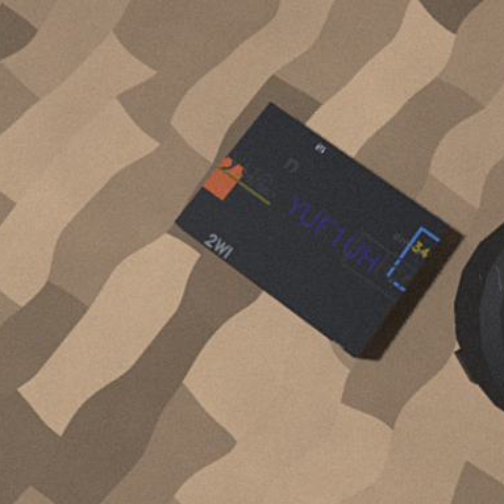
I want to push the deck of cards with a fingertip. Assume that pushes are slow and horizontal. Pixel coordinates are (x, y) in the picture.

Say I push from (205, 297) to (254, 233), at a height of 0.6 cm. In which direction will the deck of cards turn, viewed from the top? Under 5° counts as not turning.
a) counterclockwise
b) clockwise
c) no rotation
b
